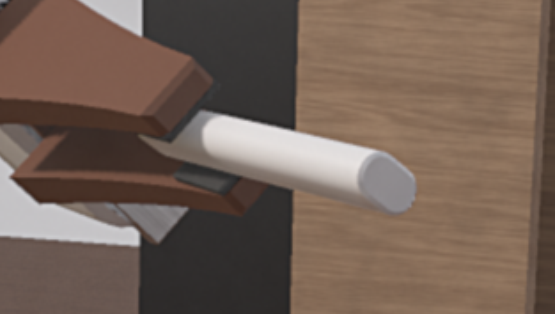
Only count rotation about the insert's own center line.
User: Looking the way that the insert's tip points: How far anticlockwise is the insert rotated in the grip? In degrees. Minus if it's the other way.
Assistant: -8
